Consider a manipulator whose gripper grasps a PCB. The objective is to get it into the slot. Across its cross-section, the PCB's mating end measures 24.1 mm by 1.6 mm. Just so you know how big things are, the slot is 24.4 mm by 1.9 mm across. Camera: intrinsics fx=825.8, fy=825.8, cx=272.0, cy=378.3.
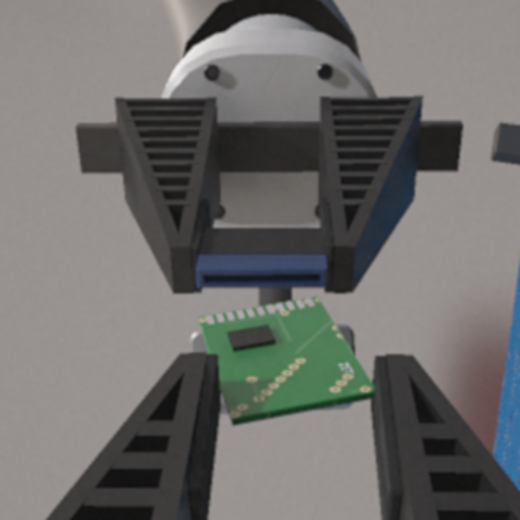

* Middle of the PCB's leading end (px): [258, 309]
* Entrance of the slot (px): [261, 278]
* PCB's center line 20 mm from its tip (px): [281, 357]
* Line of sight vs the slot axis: 25 degrees
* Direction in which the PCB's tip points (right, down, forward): [-0.22, -0.50, 0.84]
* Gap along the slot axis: 11 mm
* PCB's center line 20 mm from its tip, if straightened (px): [255, 361]
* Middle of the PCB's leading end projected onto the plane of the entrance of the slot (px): [260, 286]
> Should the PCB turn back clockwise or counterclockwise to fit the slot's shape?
clockwise
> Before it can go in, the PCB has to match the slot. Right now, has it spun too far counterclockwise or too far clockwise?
counterclockwise
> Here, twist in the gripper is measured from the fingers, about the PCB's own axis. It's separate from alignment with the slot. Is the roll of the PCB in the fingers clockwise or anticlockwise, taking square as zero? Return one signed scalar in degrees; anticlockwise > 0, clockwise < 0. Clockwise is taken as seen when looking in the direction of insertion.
4
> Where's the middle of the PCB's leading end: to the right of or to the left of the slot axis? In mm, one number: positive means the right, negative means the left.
0
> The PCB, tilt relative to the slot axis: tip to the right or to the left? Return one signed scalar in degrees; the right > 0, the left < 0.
-13
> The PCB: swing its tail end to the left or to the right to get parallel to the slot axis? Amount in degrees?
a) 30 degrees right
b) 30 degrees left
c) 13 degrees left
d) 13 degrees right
c
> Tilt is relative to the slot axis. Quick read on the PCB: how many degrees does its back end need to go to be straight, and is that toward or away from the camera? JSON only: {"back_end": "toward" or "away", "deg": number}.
{"back_end": "away", "deg": 2}
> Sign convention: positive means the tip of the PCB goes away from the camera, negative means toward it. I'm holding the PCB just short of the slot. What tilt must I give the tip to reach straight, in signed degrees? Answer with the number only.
-2
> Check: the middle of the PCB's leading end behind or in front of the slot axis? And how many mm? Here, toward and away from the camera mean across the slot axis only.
2 mm behind
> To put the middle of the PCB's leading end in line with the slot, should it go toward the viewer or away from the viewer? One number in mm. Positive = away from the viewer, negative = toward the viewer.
-2
